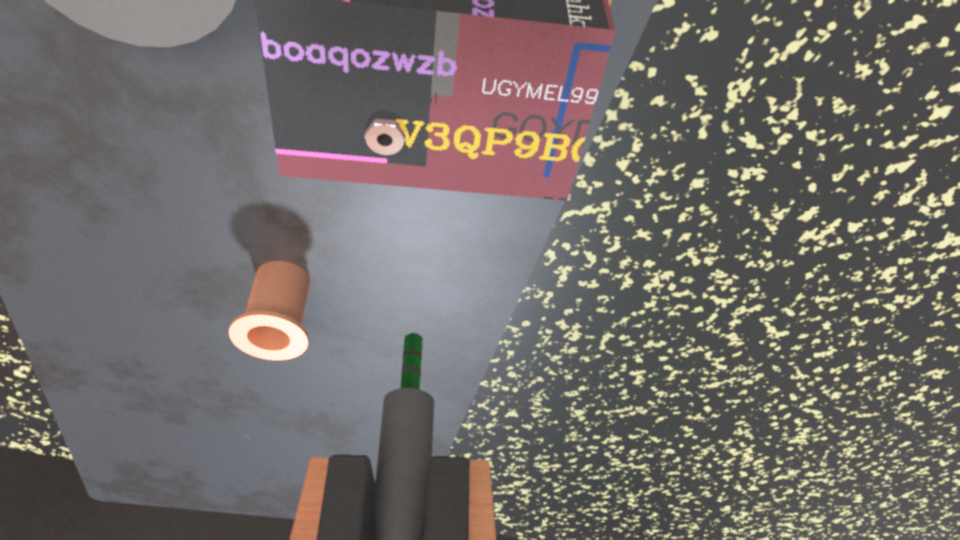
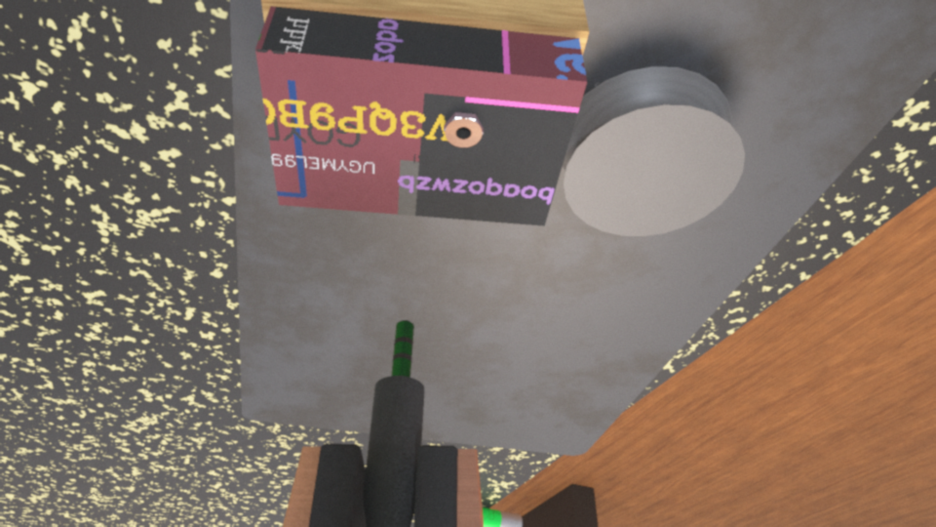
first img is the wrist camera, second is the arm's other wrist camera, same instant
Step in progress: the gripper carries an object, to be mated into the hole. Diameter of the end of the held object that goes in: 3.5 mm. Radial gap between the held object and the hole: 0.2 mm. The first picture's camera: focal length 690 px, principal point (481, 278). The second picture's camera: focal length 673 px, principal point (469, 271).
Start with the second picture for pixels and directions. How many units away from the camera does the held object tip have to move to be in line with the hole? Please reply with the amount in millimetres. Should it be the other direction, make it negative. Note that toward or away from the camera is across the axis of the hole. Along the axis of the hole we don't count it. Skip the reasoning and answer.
0.4
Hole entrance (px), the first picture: (384, 139)
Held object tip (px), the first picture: (413, 336)
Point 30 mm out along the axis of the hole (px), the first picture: (371, 227)
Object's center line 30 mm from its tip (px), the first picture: (402, 488)
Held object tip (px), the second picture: (405, 323)
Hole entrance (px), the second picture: (463, 133)
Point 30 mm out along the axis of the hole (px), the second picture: (462, 221)
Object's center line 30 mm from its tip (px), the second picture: (392, 474)
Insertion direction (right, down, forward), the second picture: [0.00, -0.78, 0.63]
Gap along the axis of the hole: 57.8 mm
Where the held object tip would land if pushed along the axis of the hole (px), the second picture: (419, 129)
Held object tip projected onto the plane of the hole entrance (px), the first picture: (429, 143)
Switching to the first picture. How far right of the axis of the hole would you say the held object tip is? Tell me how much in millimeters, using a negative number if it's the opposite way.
10.8
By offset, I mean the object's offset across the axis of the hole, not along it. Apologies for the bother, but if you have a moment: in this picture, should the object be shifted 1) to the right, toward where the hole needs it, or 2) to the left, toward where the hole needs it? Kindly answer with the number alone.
2
